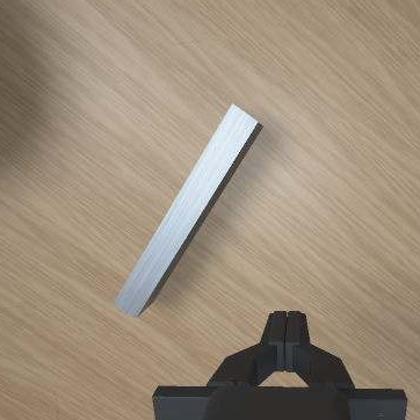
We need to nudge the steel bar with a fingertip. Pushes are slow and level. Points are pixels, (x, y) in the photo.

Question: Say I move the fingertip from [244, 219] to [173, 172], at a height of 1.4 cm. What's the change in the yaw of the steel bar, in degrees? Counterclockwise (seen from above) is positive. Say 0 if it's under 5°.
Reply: 30

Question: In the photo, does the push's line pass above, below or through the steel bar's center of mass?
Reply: Above it

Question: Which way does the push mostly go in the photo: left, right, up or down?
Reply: left
